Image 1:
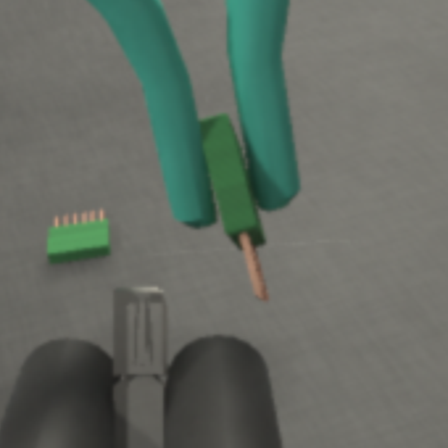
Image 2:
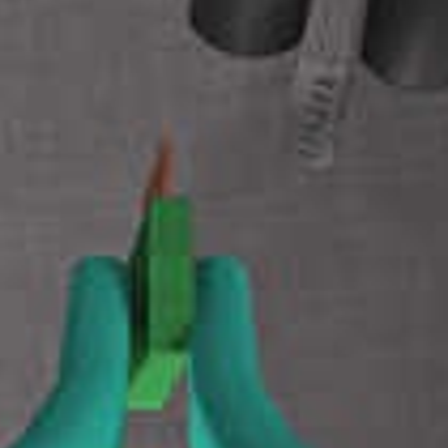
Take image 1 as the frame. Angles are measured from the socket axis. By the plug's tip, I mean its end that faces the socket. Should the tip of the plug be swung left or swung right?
It should be swung left.
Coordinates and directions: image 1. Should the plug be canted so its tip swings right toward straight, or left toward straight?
Left
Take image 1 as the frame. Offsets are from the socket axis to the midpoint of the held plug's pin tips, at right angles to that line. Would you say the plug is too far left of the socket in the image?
No
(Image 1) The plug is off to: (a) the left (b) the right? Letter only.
b
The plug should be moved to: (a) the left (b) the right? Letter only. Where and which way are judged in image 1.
a
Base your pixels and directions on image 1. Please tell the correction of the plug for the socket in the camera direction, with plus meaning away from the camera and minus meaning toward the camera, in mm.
-13 mm
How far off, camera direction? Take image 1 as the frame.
13 mm too far from the camera.
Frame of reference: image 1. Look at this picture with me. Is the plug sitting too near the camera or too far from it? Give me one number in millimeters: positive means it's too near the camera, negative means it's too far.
-13 mm
